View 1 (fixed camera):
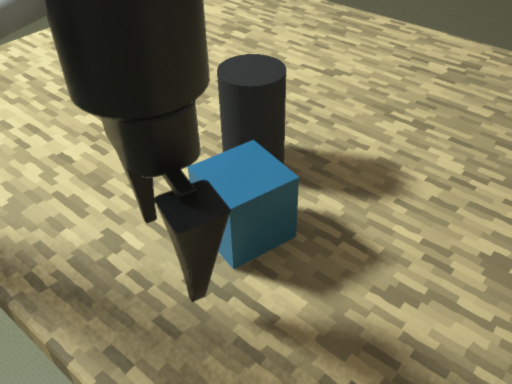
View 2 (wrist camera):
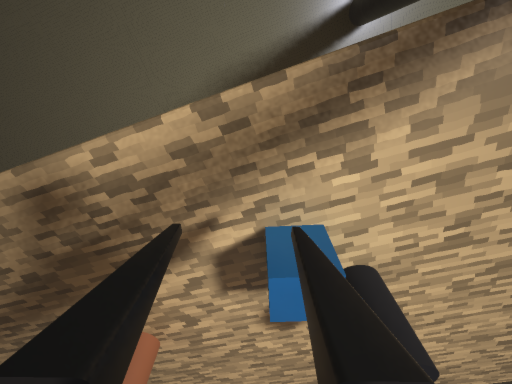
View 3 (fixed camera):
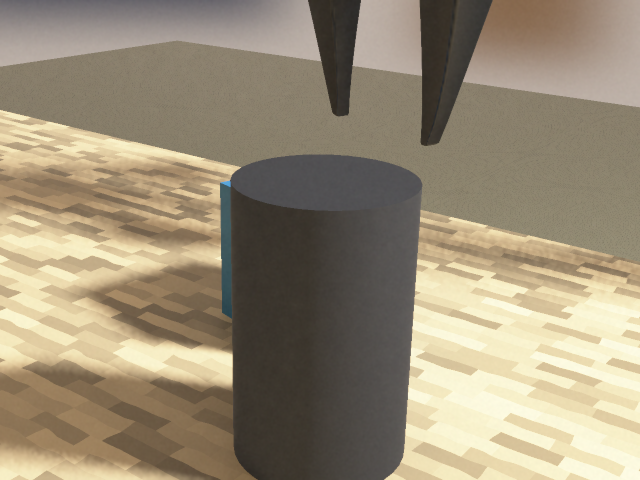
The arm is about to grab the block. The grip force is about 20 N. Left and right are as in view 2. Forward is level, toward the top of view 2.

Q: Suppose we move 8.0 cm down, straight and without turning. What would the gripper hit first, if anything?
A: The table

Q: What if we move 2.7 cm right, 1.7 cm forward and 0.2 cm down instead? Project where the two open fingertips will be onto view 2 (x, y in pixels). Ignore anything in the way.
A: [219, 205] and [334, 208]

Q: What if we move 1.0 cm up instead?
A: [176, 238] and [293, 241]

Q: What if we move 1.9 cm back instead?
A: [186, 248] and [289, 250]
